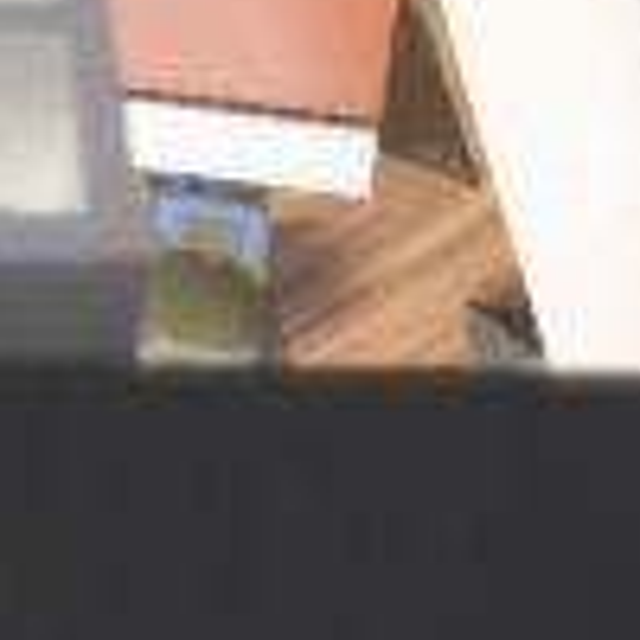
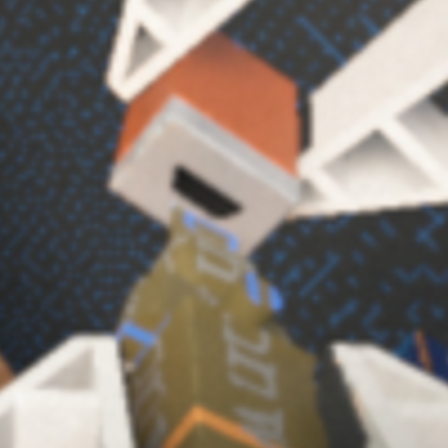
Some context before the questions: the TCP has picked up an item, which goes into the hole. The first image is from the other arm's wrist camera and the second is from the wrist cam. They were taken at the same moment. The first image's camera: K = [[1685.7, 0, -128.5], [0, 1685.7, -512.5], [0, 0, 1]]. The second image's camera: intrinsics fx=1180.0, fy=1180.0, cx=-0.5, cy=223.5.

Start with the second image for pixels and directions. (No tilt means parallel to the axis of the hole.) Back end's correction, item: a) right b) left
b
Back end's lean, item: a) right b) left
a
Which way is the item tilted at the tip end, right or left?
Left
